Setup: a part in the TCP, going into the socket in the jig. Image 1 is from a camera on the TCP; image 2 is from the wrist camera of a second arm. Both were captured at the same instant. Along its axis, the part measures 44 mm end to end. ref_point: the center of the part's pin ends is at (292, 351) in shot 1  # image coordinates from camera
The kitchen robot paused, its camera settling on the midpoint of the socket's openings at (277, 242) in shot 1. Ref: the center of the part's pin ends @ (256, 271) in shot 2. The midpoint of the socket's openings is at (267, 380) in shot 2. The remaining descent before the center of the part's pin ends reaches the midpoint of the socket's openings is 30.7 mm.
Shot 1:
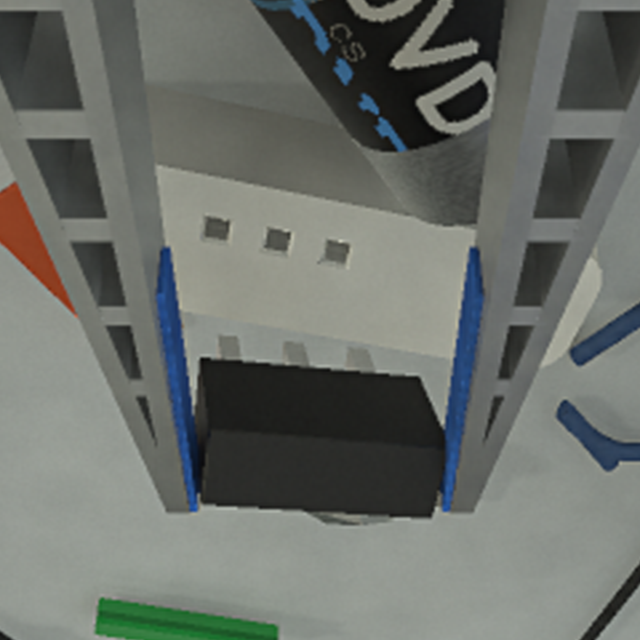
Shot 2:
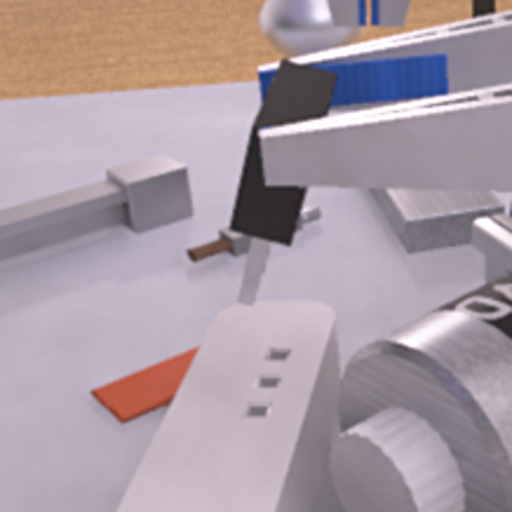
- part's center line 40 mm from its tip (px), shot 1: (322, 464)
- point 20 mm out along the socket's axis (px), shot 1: (275, 313)
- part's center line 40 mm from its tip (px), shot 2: (294, 113)
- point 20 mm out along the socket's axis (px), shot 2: (258, 306)
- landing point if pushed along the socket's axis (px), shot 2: (270, 387)
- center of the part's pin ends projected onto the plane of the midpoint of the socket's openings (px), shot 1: (294, 240)
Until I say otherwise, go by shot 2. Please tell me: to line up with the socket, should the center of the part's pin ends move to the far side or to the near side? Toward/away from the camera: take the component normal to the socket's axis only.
far side
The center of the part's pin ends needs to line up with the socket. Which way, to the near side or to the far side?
far side
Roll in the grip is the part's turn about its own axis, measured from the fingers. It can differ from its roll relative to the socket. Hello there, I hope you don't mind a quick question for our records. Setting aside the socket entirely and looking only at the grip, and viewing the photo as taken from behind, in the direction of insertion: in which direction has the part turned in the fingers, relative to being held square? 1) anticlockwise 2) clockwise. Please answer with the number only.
2
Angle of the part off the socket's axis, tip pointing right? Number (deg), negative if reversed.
-17
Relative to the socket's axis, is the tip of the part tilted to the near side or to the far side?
far side
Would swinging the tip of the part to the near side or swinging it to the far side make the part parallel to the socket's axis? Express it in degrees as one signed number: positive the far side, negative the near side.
-9
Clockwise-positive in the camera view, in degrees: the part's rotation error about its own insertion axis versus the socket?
-3°
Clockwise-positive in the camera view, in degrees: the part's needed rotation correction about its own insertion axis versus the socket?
3°
